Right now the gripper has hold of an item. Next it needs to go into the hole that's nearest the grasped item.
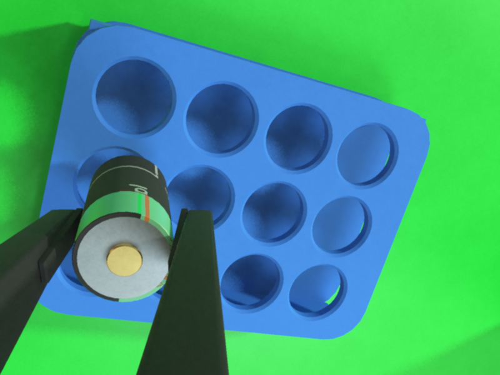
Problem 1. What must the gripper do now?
Tilt the item's back end 5° right, pivoting on its tip. Move the item 4.5 mm left and 1.0 mm farther from the camera. Then push it straight in.

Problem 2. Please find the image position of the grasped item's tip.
(129, 190)

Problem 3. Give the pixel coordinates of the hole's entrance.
(114, 184)

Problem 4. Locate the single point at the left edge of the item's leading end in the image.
(90, 196)

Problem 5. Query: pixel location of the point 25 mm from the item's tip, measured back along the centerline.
(127, 220)

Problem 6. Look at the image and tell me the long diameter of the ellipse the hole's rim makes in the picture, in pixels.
75

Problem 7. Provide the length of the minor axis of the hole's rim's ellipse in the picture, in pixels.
68

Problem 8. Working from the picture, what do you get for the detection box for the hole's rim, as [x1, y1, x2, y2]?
[76, 149, 151, 218]

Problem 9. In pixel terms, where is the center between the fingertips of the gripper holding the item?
(133, 217)

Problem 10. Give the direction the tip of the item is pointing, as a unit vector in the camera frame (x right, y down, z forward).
[-0.19, -0.34, 0.92]

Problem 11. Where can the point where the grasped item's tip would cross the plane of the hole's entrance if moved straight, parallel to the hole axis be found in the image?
(126, 179)

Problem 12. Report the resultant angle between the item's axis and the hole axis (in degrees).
5
